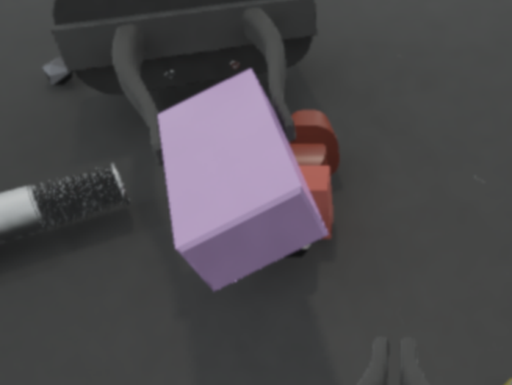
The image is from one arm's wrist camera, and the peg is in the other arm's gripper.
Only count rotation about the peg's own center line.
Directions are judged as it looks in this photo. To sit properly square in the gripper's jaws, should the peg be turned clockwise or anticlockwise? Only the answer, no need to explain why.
clockwise
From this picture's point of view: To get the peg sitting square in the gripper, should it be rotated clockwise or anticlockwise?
clockwise
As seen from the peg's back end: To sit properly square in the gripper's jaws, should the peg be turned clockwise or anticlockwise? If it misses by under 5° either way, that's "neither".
anticlockwise
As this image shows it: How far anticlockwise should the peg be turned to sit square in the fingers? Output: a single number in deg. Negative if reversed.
-18
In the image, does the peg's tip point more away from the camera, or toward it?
toward
